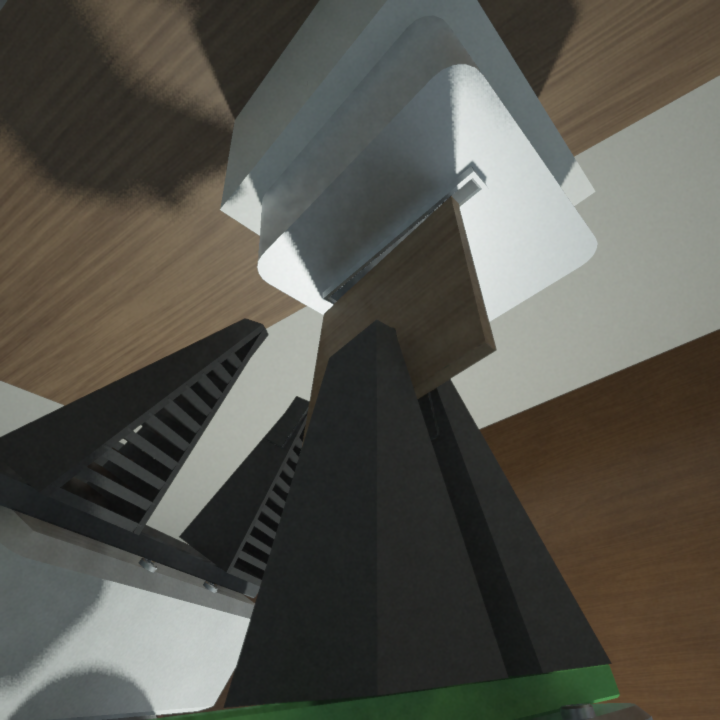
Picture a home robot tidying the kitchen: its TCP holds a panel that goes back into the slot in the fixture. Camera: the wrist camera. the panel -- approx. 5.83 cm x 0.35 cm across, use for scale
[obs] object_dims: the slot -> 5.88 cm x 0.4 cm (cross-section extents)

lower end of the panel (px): (383, 264)
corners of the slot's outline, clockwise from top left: (330, 298), (471, 180), (479, 189), (338, 303)
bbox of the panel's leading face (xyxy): [323, 195, 458, 318]
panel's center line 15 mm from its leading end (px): (383, 292)
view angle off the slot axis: 40°
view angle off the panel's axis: 33°
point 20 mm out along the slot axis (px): (407, 293)
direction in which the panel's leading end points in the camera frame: [0.06, -0.71, 0.70]
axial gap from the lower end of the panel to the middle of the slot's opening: 1.6 mm
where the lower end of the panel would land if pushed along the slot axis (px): (382, 261)
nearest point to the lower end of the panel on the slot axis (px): (397, 252)
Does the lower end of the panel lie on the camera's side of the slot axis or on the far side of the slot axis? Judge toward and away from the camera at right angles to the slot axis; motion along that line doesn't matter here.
far side
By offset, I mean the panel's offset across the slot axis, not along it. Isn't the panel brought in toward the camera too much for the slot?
No
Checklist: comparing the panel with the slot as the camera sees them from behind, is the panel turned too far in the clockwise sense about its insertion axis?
No
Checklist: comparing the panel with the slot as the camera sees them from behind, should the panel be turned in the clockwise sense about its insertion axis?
Yes
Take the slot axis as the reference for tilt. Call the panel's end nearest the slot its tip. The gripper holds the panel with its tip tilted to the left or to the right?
The tip is tilted to the right.
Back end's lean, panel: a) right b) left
b
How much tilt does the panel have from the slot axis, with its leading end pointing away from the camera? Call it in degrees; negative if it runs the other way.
+9
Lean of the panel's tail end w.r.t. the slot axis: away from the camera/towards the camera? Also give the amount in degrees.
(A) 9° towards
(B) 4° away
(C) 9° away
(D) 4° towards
A
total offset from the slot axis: 6.1 mm
